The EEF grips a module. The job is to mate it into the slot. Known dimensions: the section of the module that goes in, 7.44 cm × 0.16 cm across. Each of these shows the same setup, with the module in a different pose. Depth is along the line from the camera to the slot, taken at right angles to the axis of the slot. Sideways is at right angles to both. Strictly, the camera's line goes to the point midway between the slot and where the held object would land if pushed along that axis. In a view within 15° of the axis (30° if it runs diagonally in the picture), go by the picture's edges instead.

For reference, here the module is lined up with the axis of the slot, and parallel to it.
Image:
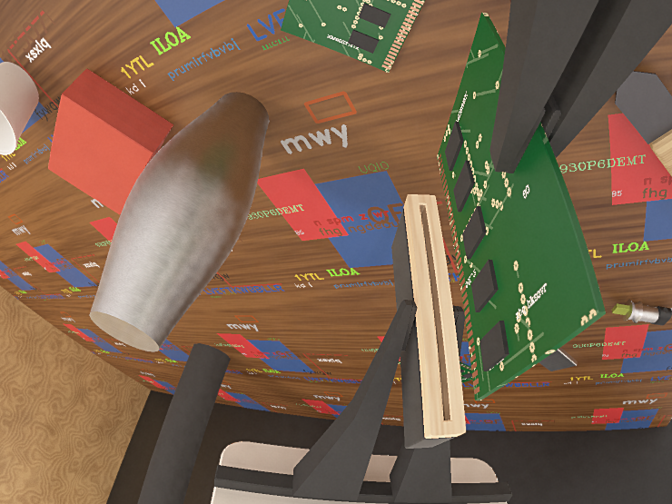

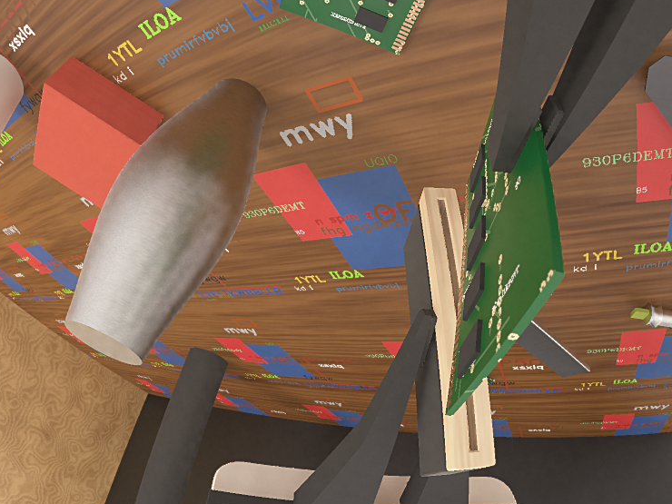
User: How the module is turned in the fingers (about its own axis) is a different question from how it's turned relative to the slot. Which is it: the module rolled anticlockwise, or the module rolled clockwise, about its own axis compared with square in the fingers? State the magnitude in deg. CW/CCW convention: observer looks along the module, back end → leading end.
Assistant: 15° clockwise

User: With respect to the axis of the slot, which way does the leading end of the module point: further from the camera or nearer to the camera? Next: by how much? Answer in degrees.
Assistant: 7° nearer

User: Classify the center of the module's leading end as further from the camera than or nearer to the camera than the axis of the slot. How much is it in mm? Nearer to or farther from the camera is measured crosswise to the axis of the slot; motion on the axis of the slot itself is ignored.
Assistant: 3.7 mm further

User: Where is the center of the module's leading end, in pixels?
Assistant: (463, 280)

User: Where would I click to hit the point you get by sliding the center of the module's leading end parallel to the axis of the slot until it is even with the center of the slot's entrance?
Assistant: (455, 293)

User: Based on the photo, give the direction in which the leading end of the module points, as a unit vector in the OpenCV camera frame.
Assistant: [-0.03, 0.63, 0.78]

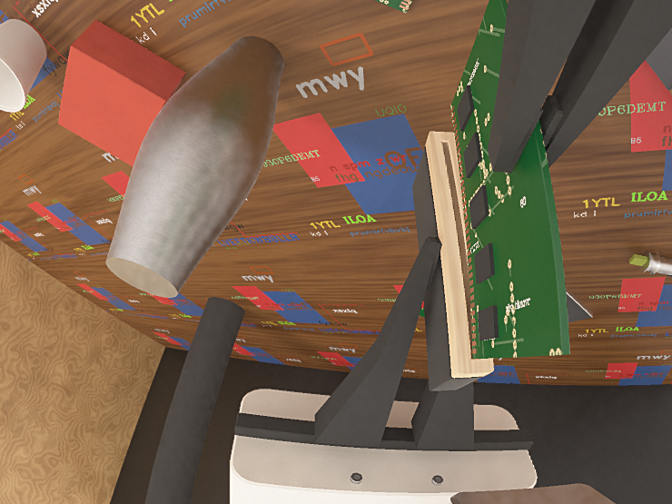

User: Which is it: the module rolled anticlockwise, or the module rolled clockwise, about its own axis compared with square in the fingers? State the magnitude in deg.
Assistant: 1° anticlockwise

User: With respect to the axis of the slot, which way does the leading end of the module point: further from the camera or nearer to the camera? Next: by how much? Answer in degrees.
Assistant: 11° further

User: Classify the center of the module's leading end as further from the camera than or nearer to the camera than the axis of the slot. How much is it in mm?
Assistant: 3.5 mm nearer

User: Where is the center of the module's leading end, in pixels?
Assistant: (467, 222)

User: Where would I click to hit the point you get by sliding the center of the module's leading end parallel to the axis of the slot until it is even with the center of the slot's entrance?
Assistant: (454, 244)

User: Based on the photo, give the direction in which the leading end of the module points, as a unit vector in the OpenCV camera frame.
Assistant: [0.06, 0.24, 0.97]

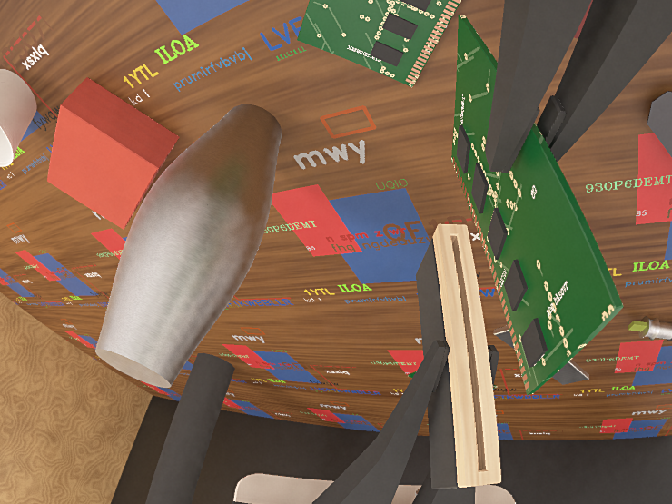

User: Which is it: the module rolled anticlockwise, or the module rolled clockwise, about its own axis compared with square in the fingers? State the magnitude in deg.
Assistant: 7° anticlockwise

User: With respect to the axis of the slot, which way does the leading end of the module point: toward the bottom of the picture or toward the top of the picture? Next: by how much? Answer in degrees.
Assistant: 1° down

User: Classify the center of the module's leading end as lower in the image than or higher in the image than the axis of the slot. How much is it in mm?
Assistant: 15.4 mm higher

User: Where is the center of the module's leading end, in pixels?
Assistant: (490, 261)

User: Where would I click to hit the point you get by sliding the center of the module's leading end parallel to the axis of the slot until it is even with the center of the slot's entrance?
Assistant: (467, 295)

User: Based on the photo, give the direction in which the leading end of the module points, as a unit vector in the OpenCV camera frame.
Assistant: [0.18, 0.51, 0.84]

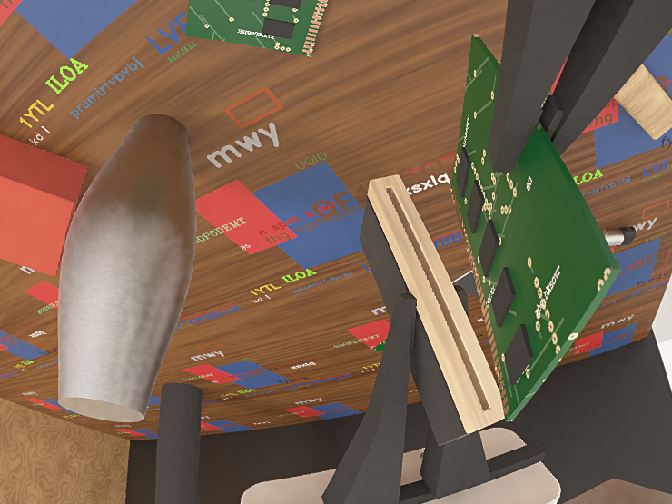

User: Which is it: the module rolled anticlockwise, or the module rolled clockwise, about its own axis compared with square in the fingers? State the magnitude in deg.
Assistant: 1° clockwise

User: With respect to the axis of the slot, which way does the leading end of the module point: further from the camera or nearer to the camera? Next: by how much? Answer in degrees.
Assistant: 6° nearer

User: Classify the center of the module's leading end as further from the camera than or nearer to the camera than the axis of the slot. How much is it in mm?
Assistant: 0.2 mm nearer

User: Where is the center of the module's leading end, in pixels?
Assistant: (478, 286)

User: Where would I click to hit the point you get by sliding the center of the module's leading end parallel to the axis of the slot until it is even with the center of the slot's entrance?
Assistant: (463, 306)

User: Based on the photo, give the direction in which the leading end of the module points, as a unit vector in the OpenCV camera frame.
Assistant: [0.07, 0.67, 0.74]

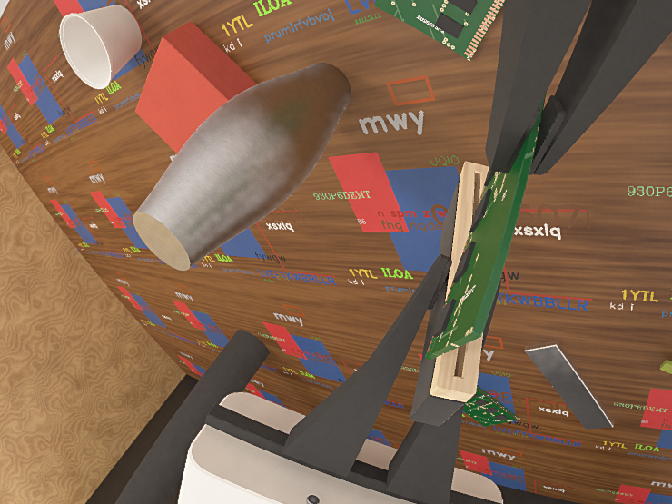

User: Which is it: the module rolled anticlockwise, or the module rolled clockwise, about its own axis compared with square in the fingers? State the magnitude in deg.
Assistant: 23° clockwise

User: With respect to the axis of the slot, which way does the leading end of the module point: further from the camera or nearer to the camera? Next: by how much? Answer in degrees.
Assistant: 18° further

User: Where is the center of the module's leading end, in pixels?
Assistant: (472, 231)

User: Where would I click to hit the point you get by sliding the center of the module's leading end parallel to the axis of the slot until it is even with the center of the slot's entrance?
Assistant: (461, 255)

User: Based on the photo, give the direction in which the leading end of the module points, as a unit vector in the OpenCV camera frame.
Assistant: [0.10, 0.30, 0.95]

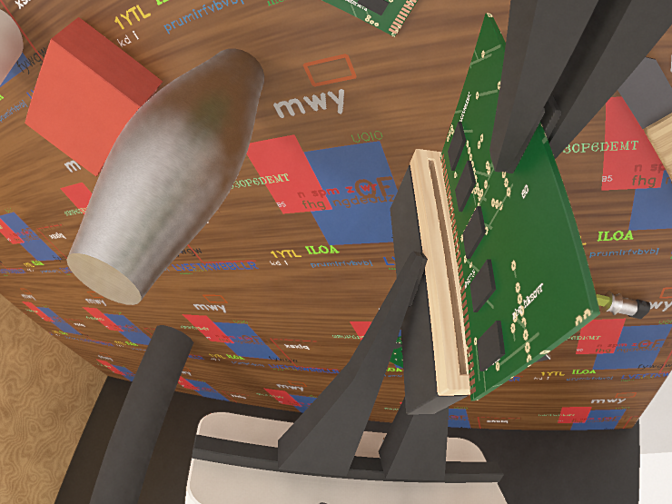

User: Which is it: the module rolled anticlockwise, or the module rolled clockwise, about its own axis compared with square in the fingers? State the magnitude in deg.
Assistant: 2° clockwise

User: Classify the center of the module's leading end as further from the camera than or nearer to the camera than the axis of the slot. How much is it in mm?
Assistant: 9.9 mm nearer

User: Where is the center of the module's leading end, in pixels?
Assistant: (459, 262)

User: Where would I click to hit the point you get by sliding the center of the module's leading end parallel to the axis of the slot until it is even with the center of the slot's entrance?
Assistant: (442, 282)

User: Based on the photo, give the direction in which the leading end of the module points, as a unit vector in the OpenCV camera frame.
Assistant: [-0.02, 0.51, 0.86]

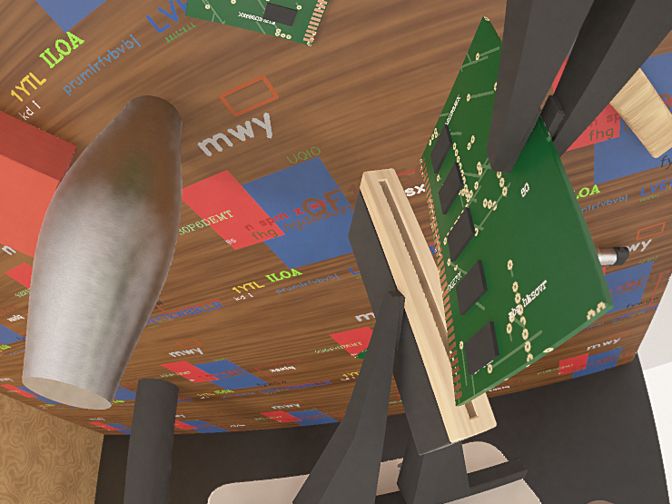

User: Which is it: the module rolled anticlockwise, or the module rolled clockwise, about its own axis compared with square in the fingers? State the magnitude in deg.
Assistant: 0°

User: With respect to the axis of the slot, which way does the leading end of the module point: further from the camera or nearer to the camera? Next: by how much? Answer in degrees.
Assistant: 3° nearer

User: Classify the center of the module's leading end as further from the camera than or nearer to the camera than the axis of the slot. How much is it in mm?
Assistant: 3.1 mm further

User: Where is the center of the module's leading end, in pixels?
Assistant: (440, 266)

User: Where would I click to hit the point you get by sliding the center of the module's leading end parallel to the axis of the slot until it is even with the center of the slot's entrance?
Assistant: (432, 278)

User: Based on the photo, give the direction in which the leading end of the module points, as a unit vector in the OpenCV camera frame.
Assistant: [-0.14, 0.54, 0.83]
